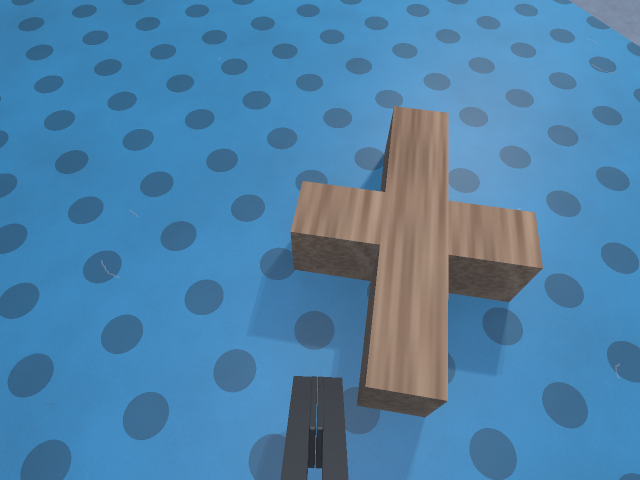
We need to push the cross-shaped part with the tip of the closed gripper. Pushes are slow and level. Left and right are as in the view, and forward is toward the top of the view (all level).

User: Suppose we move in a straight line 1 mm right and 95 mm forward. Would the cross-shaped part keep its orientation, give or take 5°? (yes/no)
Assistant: no
